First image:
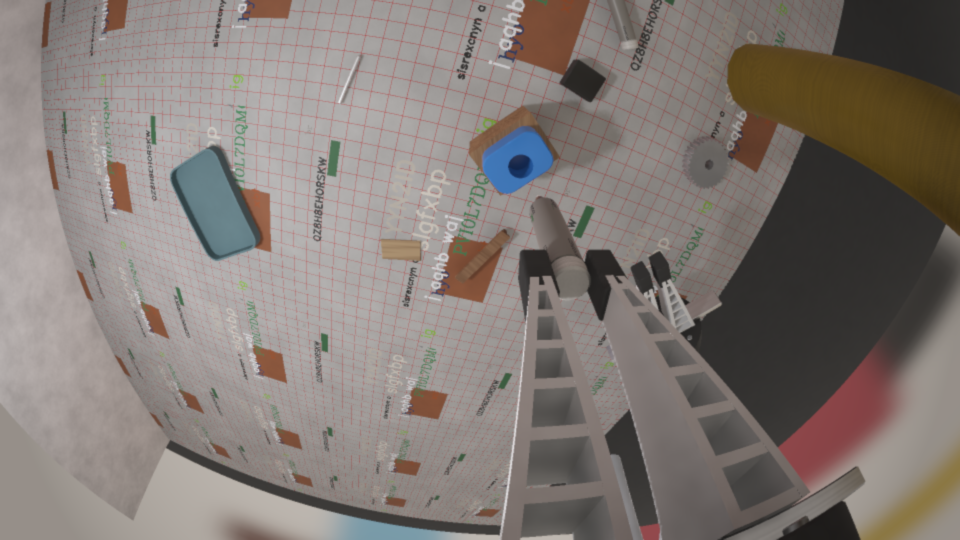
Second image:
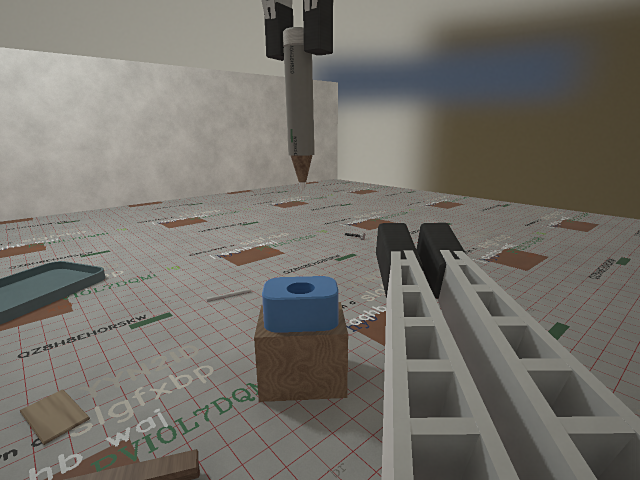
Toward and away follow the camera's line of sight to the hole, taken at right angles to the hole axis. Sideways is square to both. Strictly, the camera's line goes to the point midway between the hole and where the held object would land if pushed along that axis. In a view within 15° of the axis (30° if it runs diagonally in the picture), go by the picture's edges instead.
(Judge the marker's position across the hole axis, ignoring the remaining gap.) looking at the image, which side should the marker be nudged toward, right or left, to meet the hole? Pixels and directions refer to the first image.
left
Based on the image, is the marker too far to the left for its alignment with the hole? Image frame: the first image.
No
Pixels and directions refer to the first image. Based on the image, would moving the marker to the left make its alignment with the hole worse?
No
